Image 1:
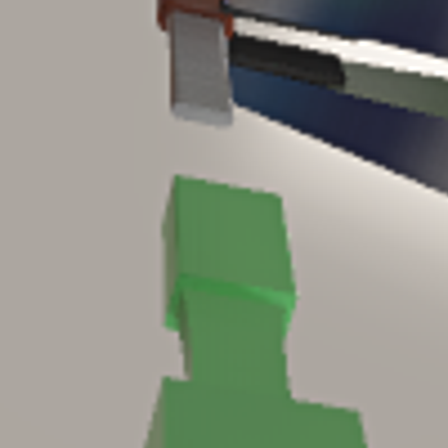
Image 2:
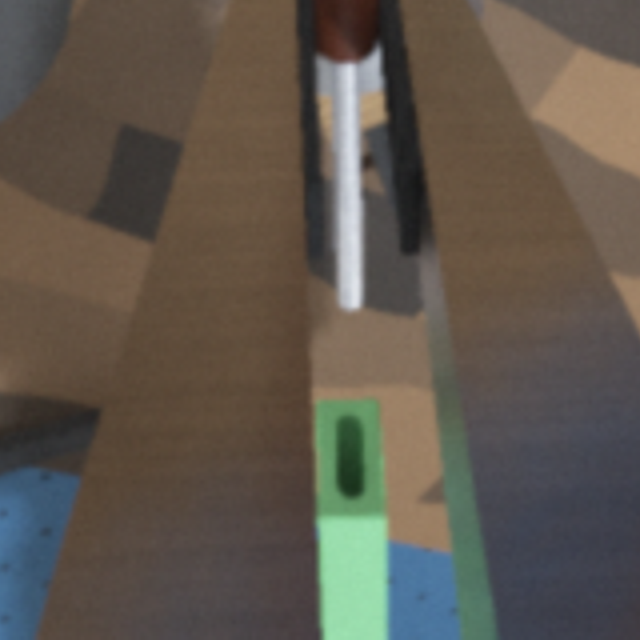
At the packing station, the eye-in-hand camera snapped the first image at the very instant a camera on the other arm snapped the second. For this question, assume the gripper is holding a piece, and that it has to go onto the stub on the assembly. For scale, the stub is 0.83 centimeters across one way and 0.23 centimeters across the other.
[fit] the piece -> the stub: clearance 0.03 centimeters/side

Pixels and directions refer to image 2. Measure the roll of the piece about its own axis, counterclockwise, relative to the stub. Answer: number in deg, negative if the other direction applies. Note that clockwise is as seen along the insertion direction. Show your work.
Across its leading end, its midline runs from (317, 456) to (383, 454)
Matched to the stub, that would run from (317, 457) to (383, 454)
So it's rolled about 1° counterclockwise
Answer: 1
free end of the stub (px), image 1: (202, 115)
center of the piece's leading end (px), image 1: (221, 209)
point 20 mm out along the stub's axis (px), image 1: (207, 187)
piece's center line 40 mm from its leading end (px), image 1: (239, 410)
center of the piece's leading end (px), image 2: (350, 455)
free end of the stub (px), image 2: (348, 271)
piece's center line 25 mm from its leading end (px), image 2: (352, 605)
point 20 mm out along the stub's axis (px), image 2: (350, 409)
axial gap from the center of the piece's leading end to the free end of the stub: 25.1 mm
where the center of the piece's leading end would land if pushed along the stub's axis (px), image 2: (347, 284)
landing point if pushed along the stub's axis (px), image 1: (213, 116)
